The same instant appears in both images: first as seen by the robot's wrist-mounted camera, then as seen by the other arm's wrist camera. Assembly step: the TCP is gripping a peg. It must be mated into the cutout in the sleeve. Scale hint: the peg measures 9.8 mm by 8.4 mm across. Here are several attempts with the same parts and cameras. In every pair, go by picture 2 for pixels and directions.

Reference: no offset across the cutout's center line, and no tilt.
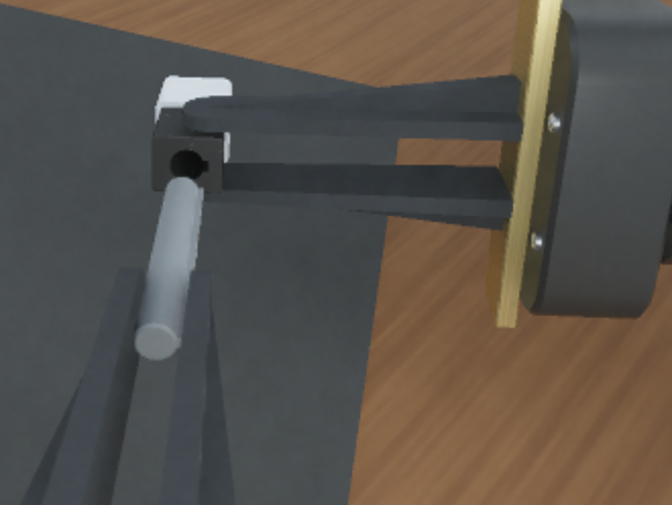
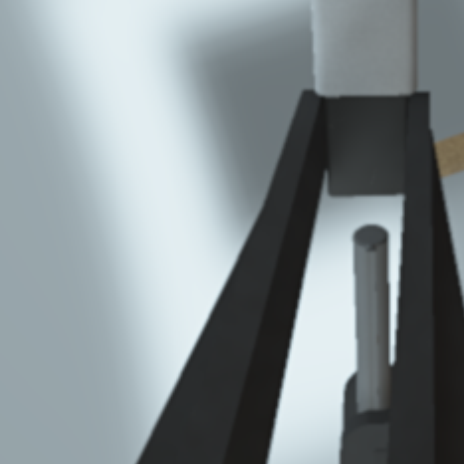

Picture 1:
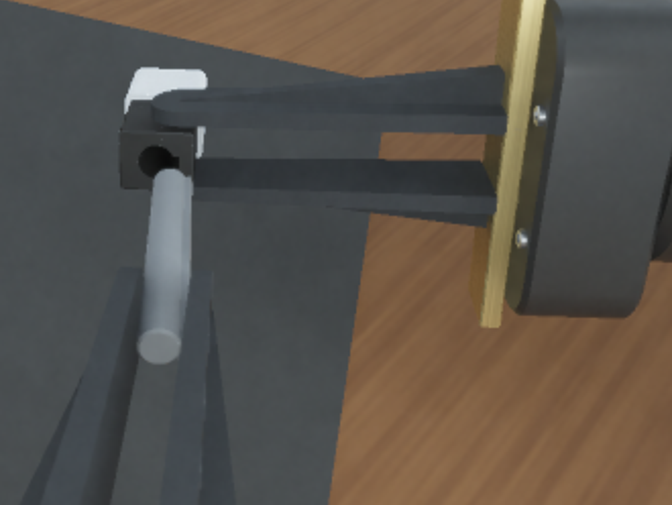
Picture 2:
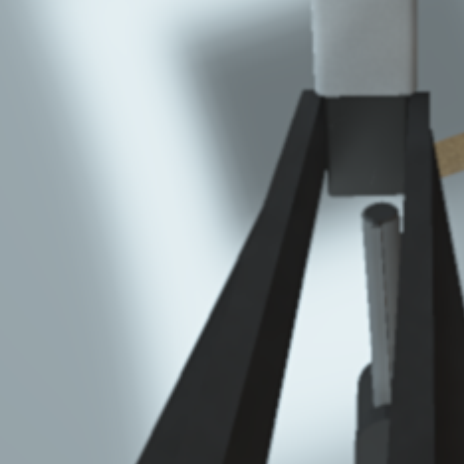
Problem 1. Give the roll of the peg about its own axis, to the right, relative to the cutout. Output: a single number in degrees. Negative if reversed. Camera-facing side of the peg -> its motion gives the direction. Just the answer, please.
-11

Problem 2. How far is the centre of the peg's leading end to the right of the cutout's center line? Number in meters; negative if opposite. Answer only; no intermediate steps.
0.002
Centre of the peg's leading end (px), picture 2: [380, 210]
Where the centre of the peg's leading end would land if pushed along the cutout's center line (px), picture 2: [379, 182]

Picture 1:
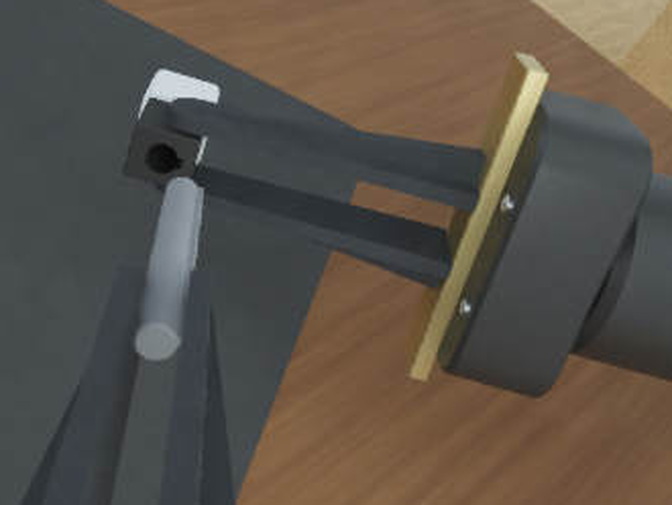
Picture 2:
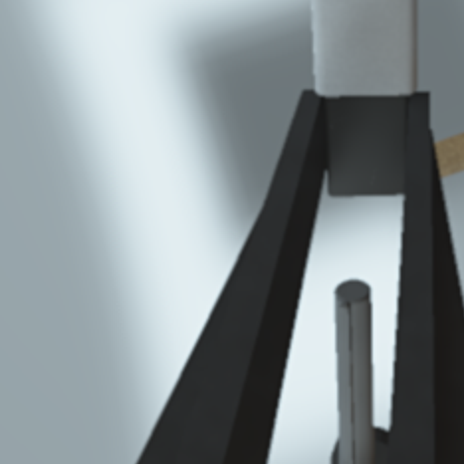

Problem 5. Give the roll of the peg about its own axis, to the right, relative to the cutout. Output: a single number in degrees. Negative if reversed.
-19

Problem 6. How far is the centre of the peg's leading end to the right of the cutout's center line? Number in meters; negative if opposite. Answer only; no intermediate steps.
-0.004
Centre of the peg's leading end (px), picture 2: [352, 289]
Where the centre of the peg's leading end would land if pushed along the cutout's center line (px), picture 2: [349, 193]

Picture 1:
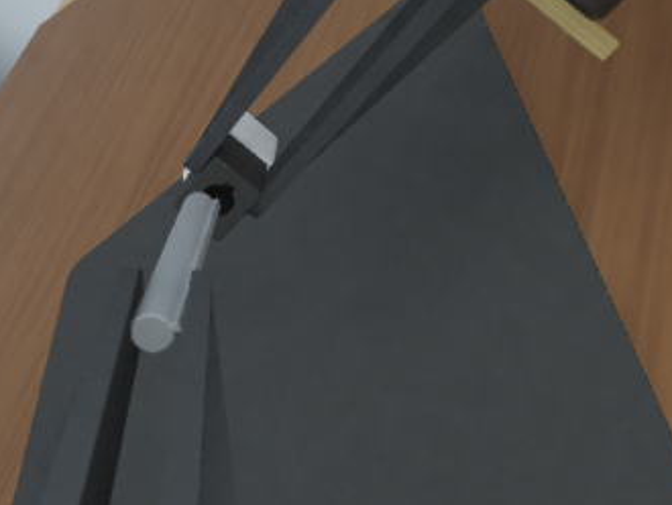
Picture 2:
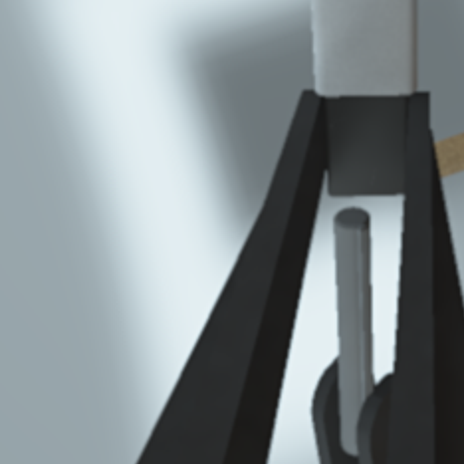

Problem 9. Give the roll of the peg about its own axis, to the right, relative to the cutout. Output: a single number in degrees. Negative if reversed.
33

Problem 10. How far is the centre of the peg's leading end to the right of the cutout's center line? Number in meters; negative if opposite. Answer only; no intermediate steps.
-0.004
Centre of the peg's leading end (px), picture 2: [351, 215]
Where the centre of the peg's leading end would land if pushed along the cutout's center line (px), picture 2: [350, 172]
